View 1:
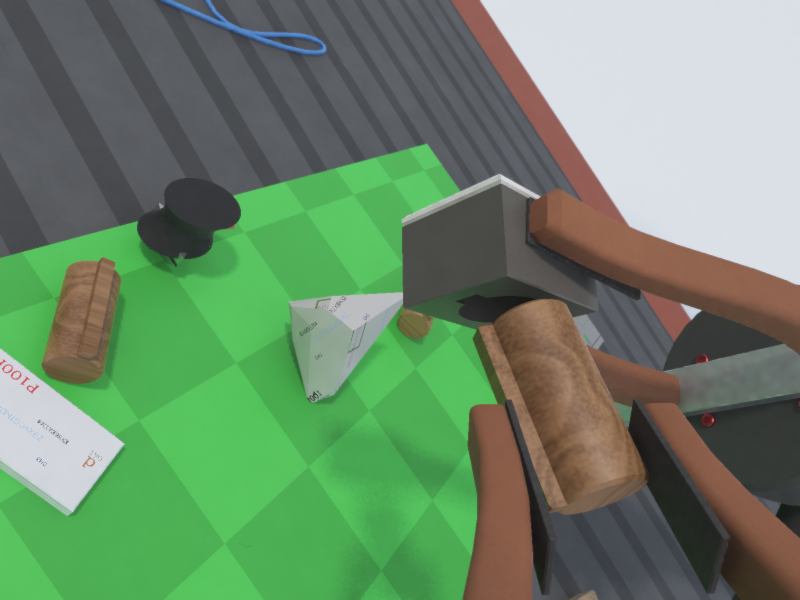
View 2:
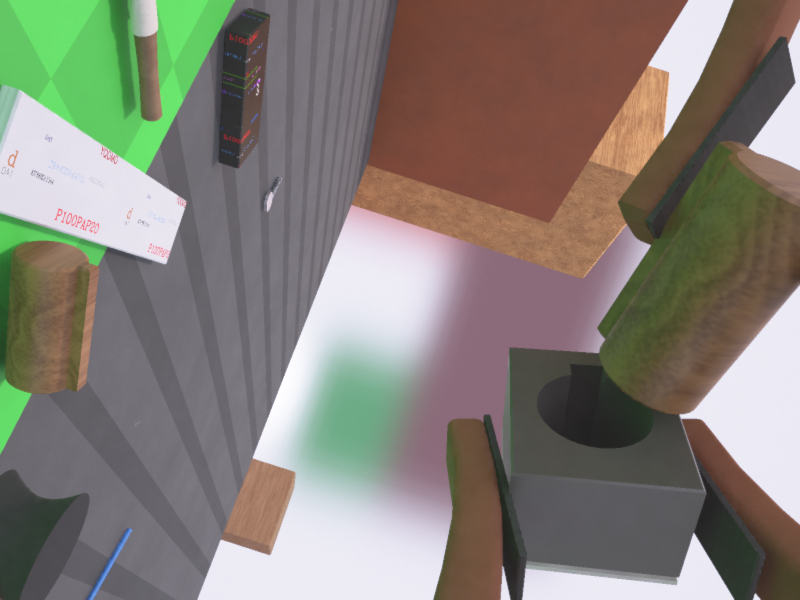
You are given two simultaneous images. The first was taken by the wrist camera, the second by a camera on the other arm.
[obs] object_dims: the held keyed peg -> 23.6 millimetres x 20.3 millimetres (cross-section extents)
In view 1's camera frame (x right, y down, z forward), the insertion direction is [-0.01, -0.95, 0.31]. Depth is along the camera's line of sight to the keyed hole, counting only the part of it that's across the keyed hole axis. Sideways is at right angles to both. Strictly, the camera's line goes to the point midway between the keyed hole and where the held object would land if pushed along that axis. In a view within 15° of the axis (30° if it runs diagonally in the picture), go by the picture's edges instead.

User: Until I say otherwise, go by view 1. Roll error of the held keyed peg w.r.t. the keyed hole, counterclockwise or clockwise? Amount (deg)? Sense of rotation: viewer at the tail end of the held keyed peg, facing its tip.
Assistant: counterclockwise, 33.2 degrees

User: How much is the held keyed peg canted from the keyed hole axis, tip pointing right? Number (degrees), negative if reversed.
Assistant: -17.2

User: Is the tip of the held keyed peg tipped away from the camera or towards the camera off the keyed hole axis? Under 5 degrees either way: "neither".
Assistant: away

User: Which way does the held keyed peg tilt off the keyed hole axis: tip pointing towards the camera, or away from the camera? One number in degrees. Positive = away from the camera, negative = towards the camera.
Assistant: 10.3

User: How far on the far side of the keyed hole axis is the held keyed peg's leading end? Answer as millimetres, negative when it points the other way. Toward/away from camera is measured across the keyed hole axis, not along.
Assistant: -8.2

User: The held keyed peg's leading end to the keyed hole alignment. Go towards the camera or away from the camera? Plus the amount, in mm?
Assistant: away, 8.2 mm

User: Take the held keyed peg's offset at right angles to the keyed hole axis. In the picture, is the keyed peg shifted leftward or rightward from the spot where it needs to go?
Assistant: It's shifted rightward.
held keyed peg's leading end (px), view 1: (525, 321)
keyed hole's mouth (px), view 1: (501, 310)
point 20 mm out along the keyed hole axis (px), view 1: (506, 388)
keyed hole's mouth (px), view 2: (594, 408)
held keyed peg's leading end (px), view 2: (645, 377)
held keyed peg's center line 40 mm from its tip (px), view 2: (780, 199)
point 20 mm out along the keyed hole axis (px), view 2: (609, 322)
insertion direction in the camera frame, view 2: [0.02, 0.85, 0.52]
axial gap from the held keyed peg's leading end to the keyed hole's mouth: 5.7 mm
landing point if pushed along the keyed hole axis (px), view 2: (640, 400)
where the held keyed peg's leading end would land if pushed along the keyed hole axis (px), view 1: (524, 298)
